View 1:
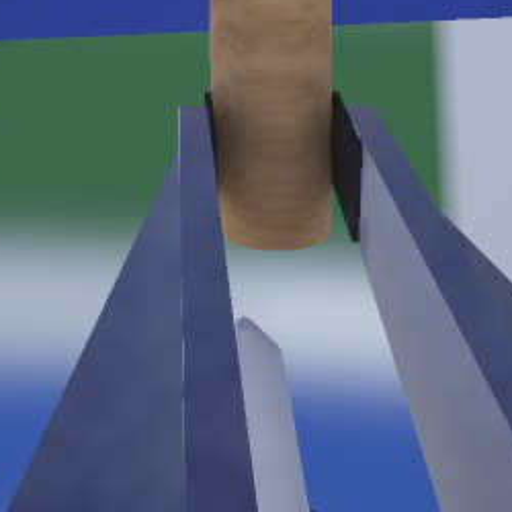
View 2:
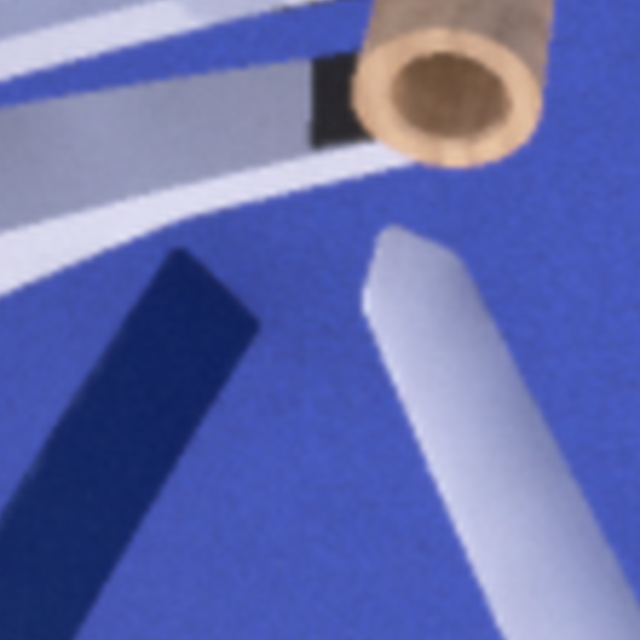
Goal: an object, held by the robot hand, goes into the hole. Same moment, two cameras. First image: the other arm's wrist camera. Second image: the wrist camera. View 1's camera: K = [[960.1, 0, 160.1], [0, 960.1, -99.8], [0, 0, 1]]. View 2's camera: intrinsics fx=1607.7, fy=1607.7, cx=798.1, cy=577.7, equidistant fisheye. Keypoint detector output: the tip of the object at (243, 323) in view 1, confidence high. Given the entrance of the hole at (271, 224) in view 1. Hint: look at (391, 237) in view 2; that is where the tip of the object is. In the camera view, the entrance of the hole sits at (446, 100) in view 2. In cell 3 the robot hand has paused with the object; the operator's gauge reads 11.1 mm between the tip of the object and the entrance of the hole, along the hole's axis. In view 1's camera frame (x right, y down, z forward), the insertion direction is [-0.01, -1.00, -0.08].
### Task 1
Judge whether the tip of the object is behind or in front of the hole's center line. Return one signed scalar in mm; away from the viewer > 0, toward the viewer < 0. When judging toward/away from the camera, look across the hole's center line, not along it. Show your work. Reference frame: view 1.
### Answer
View 1: tip at (243, 323), hole at (271, 224)
View 2: tip at (391, 237), hole at (446, 100)
Let g be the gap along the axis, d the offset away from view 1's camera, and s the offset to the right in view 1
s ≈ -3.5 mm
In view 1 it looks 11.9 mm out along the axis: 0.92 g - 0.39 d - 0.01 s = 11.9
In view 2 it looks -2.5 mm across the axis (right is positive): 0.93 d - 0.38 s = -2.5
Solving: g = 11.2 mm, d = -4.1 mm
Answer: -4.1

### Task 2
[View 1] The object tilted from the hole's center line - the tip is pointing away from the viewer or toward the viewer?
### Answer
toward

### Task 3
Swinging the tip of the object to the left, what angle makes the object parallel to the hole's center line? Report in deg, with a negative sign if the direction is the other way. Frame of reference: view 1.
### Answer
-7

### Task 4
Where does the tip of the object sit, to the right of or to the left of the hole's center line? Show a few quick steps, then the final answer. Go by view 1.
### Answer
Tip at (243, 323), hole at (271, 224)
Gap along the axis ≈ 11.1 mm
Pushed straight in, it lands at (243, 237)
Its miss has a component of 28.2 px to the left
Scale that way ≈ 7.96 px/mm
Offset = 28.2 / 7.96 = 3.5 mm
Answer: left
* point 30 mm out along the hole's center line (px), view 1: (272, 447)
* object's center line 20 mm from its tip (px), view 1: (262, 420)
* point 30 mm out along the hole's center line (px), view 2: (398, 400)
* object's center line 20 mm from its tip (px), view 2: (464, 395)
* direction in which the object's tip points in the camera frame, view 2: [-0.43, -0.69, 0.58]
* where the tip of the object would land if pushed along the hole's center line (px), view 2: (410, 137)
